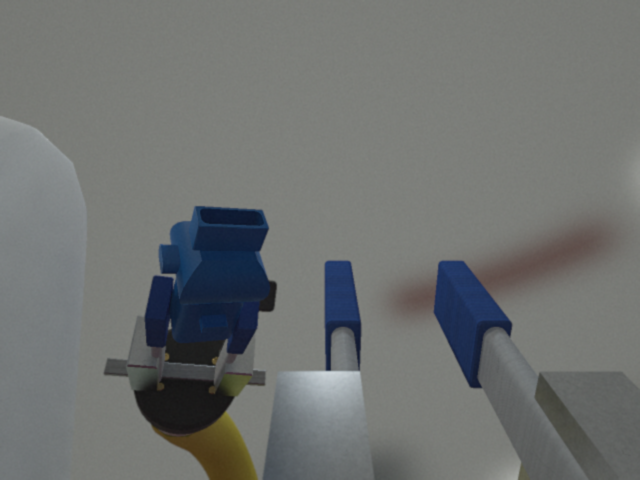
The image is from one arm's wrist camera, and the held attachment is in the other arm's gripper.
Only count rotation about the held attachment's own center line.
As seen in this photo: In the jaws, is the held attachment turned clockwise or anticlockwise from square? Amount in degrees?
Anticlockwise, 15°
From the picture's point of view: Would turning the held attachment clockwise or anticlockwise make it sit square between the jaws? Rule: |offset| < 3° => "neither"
Clockwise
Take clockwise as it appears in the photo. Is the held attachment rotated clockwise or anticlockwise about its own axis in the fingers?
Anticlockwise
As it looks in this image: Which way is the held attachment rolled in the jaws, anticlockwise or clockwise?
Anticlockwise
